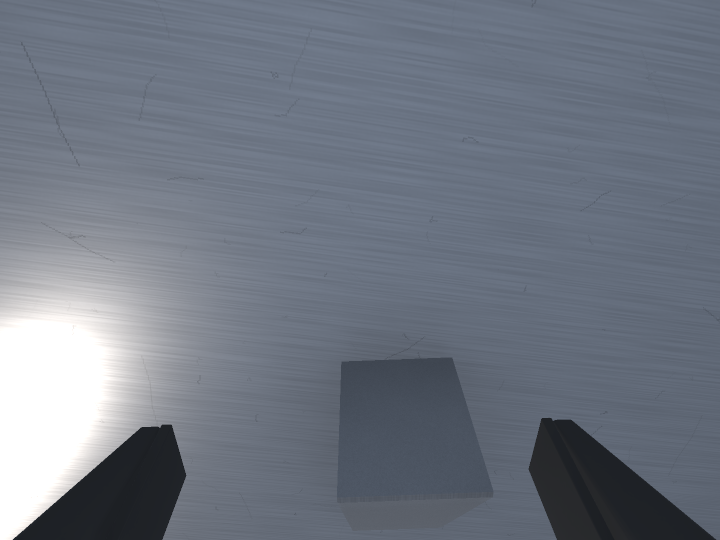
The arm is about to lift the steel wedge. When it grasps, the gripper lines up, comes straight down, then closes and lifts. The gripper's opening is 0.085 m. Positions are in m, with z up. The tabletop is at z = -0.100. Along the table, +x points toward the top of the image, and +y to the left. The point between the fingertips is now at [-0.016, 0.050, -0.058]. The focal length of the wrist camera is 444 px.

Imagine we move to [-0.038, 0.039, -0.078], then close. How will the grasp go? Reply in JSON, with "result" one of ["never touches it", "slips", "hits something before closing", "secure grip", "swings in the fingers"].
{"result": "secure grip"}

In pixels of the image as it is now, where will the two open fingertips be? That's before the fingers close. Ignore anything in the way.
[254, 442] and [533, 437]

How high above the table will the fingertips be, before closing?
0.022 m
